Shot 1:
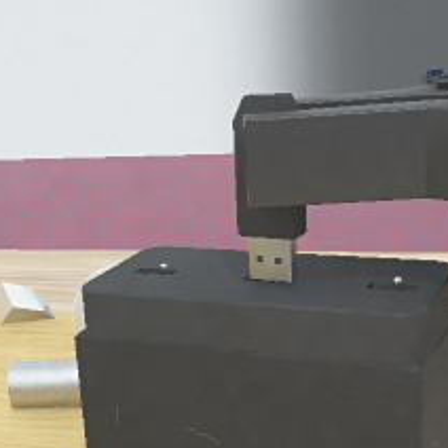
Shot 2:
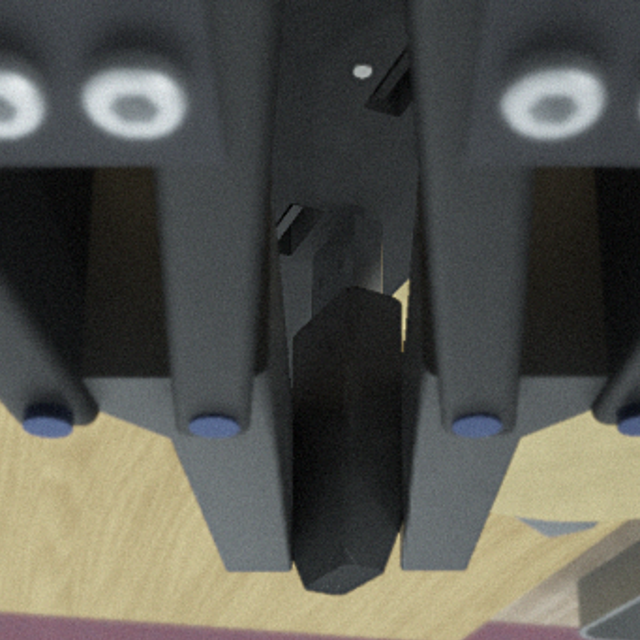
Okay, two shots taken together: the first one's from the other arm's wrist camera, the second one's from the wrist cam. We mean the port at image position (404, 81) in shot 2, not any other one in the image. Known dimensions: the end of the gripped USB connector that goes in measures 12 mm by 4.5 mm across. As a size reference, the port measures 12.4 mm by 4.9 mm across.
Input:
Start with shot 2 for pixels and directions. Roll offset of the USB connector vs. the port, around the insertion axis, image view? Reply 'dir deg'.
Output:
cw 4
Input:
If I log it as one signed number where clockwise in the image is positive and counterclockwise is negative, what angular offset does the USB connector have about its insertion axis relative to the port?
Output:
4°
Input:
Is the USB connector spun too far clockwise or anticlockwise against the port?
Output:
clockwise
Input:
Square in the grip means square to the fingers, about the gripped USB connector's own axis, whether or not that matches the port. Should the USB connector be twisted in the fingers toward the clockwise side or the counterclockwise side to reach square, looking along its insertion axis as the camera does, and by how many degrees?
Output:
the counterclockwise side, 28 degrees
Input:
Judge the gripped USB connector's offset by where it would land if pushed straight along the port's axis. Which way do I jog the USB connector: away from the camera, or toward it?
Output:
toward
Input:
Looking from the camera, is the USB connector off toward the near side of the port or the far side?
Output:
Far side
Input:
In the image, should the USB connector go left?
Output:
No
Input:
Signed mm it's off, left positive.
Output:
7 mm
